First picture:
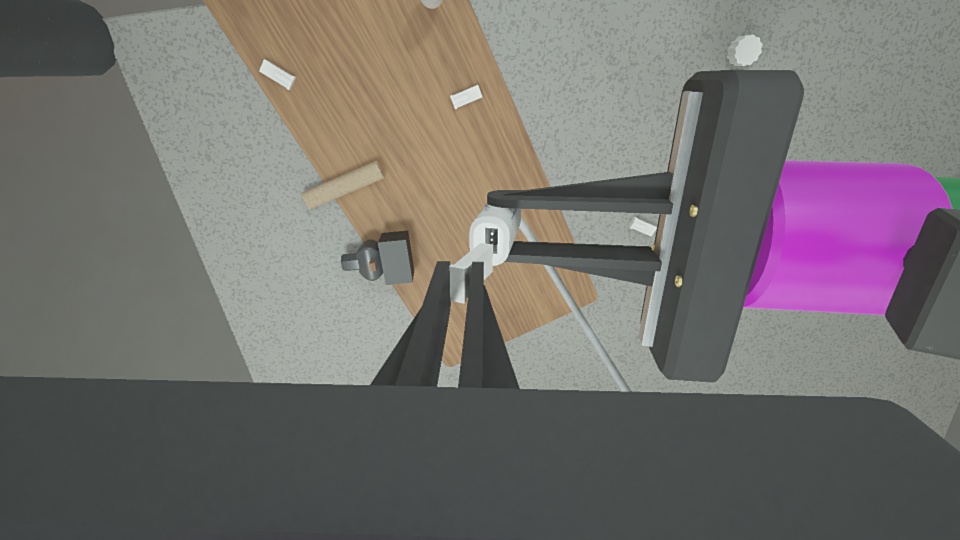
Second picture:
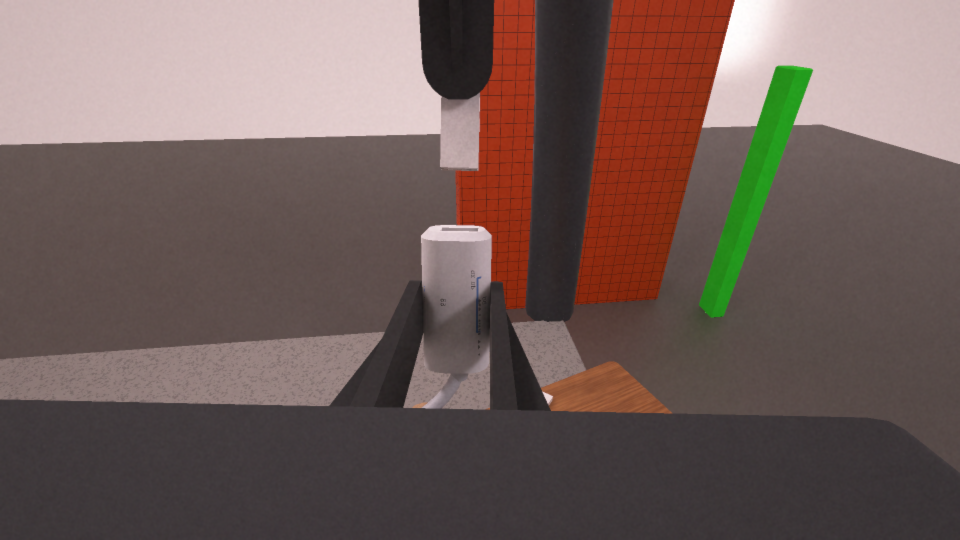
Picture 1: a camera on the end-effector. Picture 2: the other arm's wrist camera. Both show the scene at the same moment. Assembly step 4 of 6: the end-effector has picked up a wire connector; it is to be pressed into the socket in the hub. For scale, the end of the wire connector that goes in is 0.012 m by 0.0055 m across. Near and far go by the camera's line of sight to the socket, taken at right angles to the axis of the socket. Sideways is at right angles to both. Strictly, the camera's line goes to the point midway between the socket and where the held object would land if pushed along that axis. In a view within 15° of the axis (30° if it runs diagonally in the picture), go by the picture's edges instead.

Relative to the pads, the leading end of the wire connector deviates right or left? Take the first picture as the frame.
Right
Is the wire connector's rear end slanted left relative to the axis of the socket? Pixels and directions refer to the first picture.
Yes
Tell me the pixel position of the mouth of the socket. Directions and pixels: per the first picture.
(491,241)
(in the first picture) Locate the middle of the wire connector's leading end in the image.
(486,257)
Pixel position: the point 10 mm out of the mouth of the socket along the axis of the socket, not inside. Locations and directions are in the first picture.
(487,248)
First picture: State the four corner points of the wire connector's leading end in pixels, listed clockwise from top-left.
(480,242), (493,244), (492,271), (480,269)
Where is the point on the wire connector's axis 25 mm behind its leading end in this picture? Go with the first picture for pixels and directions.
(462,280)
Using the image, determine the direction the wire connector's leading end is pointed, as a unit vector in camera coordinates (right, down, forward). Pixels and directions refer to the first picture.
[0.37, -0.36, 0.86]
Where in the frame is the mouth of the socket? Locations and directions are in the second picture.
(459,229)
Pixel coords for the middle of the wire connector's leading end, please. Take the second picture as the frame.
(459,169)
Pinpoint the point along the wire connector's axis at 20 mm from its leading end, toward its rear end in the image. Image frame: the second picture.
(460,105)
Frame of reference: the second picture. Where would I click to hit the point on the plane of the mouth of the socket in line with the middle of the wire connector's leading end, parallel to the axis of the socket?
(459,230)
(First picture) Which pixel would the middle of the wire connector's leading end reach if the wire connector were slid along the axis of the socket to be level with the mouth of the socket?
(494,241)
